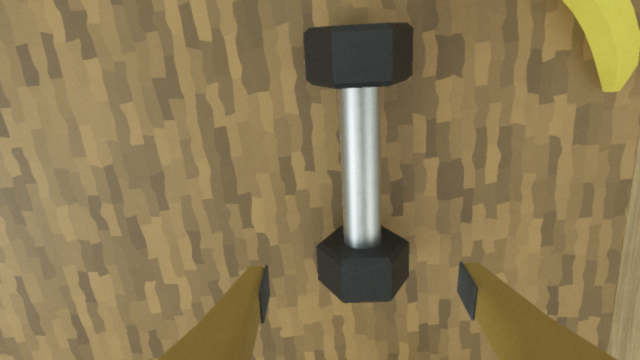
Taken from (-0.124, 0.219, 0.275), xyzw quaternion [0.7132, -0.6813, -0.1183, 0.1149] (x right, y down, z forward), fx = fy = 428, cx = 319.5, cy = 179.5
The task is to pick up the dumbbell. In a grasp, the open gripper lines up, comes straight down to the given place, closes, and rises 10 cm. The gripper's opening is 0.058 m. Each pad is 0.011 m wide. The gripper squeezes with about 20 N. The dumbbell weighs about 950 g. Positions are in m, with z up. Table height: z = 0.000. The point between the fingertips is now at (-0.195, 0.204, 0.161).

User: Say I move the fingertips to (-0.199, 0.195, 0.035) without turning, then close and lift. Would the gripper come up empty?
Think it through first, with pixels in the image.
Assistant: Open fingertips: (311, 170) and (409, 167)
Their height above the table: 0.035 m
Way in: clear.
The fingers overlap it by 0.004 m from their tips.
They meet a corner or a slope.
That's too steep for friction to hold.
Answer: Yes.

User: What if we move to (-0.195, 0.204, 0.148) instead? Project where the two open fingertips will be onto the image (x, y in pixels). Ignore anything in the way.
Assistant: (273, 258) and (446, 255)

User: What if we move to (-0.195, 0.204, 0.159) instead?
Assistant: (269, 277) and (456, 274)
